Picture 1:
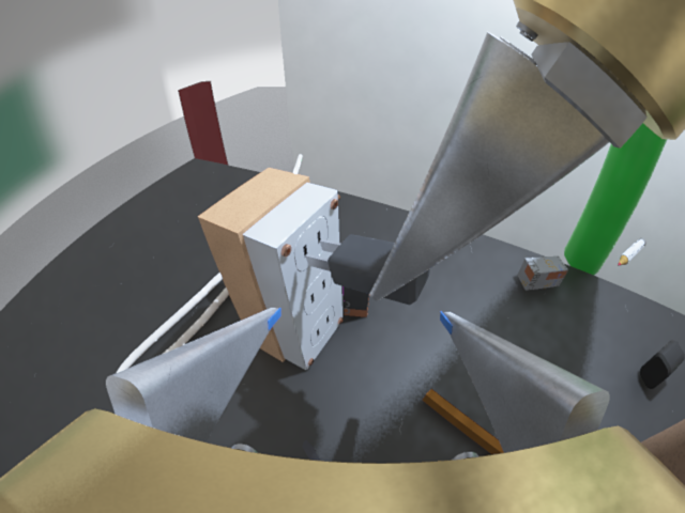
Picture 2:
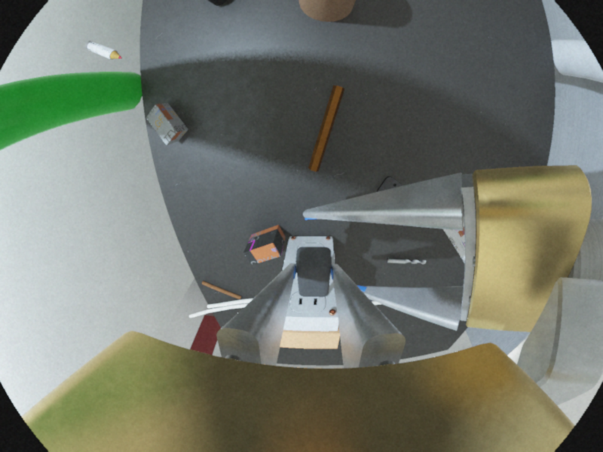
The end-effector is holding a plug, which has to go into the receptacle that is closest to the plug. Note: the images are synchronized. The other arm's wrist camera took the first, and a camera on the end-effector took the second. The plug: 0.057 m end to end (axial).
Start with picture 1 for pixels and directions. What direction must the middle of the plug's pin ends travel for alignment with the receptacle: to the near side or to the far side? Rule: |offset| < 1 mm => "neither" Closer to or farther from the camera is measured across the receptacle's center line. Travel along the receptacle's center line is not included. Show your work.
Picture 1: tip at (314, 252), receptacle at (312, 243)
Picture 2: tip at (313, 298), receptacle at (308, 301)
Let g be the gap along the axis, d the offset away from picture 1's camera, and s the offset downward in picture 1
s ≈ 3.5 mm
In picture 1 it looks 2.3 mm out along the axis: 0.88 g + 0.47 d - 0.01 s = 2.3
In picture 2 it looks 4.9 mm across the axis (right is positive): -0.62 d + 0.79 s = 4.9
Solving: g = 4.5 mm, d = -3.4 mm
Answer: far side
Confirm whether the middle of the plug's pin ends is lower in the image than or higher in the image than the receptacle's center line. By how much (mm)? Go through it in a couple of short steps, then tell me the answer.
Tip at (314, 252), receptacle at (312, 243)
Gap along the axis ≈ 4.5 mm
Pushed straight in, it lands at (307, 249)
Its miss has a component of 6.9 px toward the bottom of the picture
Scale that way ≈ 1.94 px/mm
Offset = 6.9 / 1.94 = 3.6 mm
Answer: 3.6 mm lower
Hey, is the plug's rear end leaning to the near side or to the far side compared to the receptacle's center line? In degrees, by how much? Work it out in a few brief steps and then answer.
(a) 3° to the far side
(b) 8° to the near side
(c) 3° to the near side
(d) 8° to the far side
If it were straight, the plug would be seen about 63° from end-on
It's seen about 55° from end-on
Its rear end leans 63 - 55 = 8° to the near side, so its tip points to the far side
Answer: b
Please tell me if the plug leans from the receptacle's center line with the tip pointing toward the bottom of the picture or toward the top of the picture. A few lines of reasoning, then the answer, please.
Tip at (314, 252)
50 mm back along its center line: (408, 274)
If it were straight, that would be at (407, 287)
The difference has a component of 12.4 px toward the top of the picture
At about 2.28 px/mm, that's 12.4 / 2.28 = 5.4 mm
Its rear end leans asin(5.4 / 50) = 6° that way, so its tip points toward the bottom of the picture
Answer: down
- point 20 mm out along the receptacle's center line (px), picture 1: (346, 256)
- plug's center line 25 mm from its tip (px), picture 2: (313, 282)
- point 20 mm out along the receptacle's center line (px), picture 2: (307, 285)
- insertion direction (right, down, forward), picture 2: [0.04, 0.86, 0.51]
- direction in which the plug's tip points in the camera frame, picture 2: [0.04, 0.76, 0.65]
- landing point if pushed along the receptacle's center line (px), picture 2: (313, 301)
